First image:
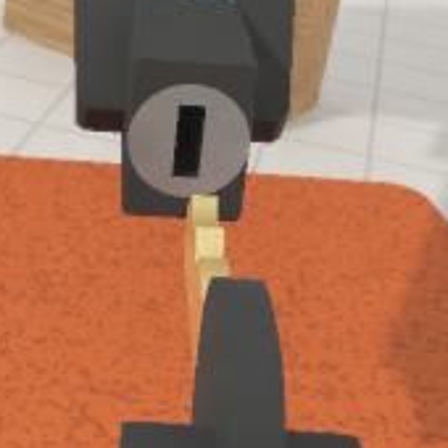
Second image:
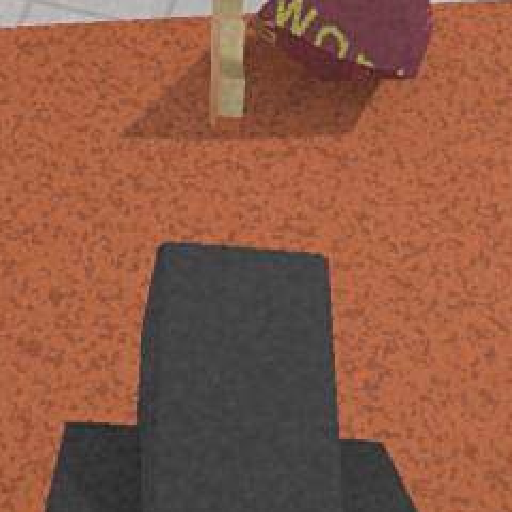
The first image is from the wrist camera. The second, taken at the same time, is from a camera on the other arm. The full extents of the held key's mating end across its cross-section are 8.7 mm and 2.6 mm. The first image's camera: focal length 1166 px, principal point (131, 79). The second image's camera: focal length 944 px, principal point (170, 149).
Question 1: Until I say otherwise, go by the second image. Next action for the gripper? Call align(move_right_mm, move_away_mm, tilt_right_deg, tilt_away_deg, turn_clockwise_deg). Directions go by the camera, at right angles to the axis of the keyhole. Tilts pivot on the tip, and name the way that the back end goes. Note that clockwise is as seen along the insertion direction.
align(0.0, 0.0, 0, 0, 0)
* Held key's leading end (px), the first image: (198, 217)
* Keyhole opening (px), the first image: (188, 141)
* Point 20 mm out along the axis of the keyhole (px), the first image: (199, 218)
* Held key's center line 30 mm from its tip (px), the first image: (222, 389)
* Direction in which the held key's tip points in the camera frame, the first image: [-0.01, -0.35, 0.94]
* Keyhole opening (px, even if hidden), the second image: (226, 295)
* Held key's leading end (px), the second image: (227, 123)
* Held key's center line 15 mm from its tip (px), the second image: (227, 15)
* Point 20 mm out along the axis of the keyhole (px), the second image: (227, 121)
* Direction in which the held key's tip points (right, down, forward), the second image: [-0.04, 0.84, -0.54]
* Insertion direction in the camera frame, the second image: [-0.04, 0.84, -0.54]
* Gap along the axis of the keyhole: 19.7 mm
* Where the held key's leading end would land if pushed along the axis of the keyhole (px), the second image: (226, 295)
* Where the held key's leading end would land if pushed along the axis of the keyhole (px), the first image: (188, 141)
